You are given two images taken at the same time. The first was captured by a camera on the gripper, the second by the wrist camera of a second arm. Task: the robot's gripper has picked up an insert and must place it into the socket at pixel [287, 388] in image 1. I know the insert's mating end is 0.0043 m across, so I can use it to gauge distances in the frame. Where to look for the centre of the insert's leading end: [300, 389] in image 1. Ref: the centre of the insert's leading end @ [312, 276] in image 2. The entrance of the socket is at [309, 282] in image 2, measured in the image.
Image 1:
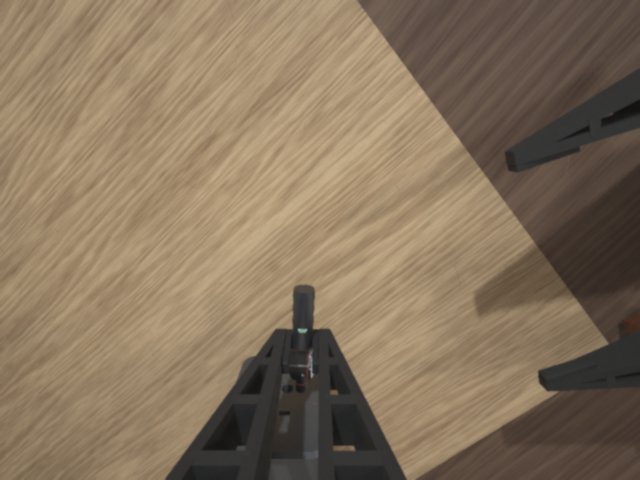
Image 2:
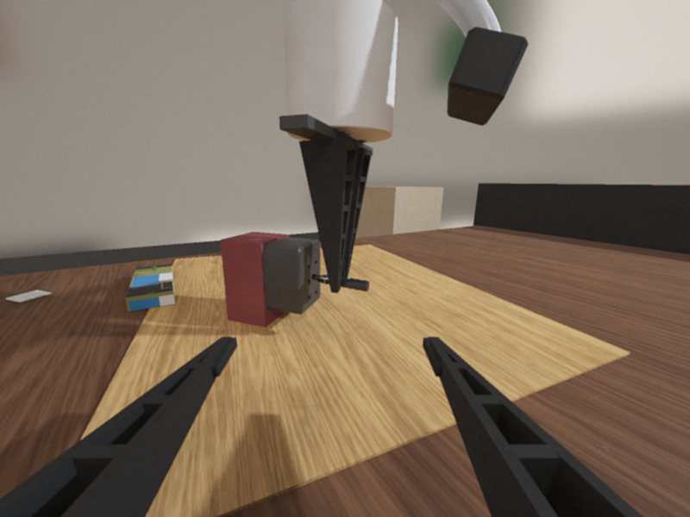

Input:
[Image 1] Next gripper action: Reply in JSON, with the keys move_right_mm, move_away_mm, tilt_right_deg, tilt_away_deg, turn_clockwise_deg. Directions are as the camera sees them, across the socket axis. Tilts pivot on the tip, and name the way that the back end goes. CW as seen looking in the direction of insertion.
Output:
{"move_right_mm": -5.3, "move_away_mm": 7.6, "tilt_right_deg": -3, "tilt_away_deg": -2, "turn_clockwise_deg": 0}
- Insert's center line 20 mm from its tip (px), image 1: [302, 344]
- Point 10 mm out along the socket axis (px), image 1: [286, 368]
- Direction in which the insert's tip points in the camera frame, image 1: [-0.04, 0.96, 0.27]
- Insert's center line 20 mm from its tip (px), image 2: [337, 281]
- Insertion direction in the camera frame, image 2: [-0.95, -0.10, 0.30]
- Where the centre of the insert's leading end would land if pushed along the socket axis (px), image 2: [305, 275]
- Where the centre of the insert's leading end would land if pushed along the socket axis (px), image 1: [300, 401]
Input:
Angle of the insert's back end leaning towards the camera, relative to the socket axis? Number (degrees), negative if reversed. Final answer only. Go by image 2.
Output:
2
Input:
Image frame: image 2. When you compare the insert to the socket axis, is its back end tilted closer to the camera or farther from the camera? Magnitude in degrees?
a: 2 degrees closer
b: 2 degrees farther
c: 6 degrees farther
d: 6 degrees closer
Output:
a
